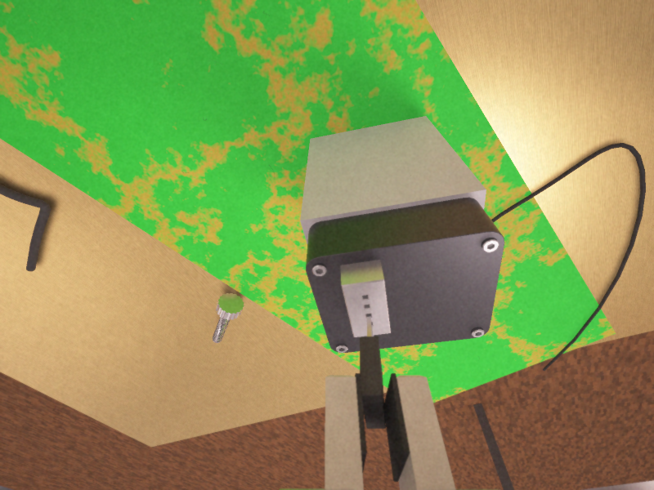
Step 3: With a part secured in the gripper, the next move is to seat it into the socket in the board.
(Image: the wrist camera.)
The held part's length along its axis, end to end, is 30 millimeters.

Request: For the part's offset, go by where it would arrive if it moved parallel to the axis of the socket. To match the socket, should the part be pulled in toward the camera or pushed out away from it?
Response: Pulled in
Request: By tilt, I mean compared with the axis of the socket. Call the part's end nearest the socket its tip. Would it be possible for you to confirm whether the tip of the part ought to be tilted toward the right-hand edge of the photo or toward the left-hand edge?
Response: It ought to be tilted toward the left-hand edge.
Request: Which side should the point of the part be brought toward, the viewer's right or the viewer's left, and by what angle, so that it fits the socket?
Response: The viewer's left, 4°
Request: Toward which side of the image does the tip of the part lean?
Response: Right
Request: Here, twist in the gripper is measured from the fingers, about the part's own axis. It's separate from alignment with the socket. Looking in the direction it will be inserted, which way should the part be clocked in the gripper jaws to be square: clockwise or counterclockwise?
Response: Clockwise
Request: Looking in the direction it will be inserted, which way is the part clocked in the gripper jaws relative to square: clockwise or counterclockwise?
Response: Counterclockwise
